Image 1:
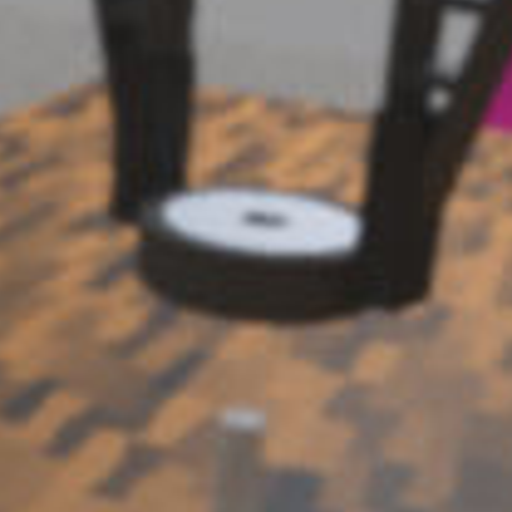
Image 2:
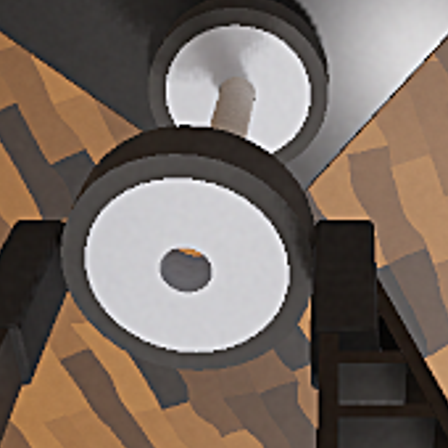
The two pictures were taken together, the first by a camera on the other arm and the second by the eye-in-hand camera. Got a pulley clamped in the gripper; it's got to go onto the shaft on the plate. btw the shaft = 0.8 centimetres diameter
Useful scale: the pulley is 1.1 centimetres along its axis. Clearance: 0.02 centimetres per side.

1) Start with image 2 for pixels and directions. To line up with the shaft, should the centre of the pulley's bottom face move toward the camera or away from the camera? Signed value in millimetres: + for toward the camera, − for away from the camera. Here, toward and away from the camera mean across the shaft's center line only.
-0.8
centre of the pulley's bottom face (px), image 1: x=258, y=284
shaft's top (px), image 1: x=243, y=418
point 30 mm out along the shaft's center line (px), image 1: x=260, y=250
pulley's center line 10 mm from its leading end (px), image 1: x=264, y=224
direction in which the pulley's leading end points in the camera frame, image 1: [-0.09, 0.88, 0.47]
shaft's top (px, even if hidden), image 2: x=218, y=170
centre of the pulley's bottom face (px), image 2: x=194, y=234
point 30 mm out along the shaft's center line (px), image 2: x=197, y=257
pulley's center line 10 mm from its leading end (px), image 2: x=186, y=267
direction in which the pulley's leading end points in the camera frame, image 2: [0.00, -0.53, 0.85]
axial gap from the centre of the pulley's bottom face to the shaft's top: 24.7 mm
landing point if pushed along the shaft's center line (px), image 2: x=212, y=164
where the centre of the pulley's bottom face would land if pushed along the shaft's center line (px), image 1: x=243, y=421
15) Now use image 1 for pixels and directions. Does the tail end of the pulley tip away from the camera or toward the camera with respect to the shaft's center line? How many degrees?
0°
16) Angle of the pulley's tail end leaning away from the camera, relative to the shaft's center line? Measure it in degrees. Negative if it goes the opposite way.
0
